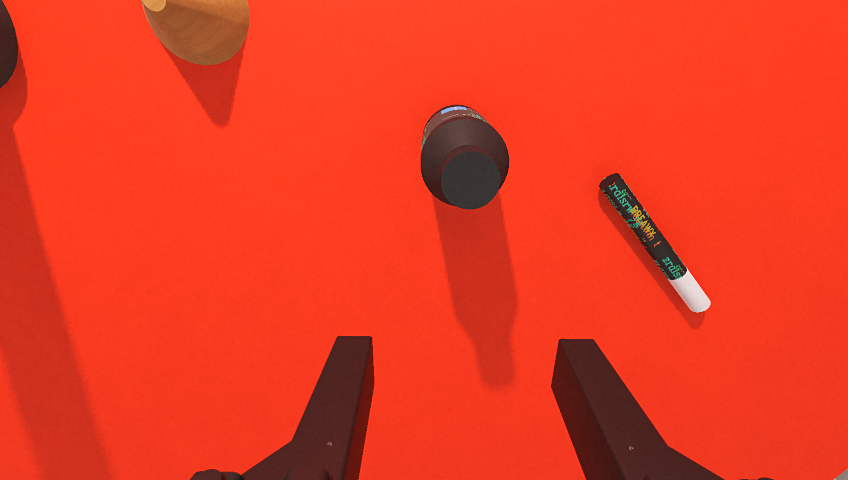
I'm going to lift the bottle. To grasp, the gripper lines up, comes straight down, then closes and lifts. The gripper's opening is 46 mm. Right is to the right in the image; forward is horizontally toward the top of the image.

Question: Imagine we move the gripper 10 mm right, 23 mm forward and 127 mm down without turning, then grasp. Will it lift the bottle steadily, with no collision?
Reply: Yes

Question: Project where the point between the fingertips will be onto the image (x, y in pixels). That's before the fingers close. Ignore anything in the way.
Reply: (466, 161)

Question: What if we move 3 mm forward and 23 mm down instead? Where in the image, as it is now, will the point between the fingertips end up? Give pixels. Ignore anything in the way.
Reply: (458, 304)

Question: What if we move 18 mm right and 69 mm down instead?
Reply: (495, 250)

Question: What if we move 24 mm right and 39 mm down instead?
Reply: (526, 287)

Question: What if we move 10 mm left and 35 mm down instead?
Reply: (426, 292)

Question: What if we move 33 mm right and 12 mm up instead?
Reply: (611, 398)

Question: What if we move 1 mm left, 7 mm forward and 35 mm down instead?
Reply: (453, 272)
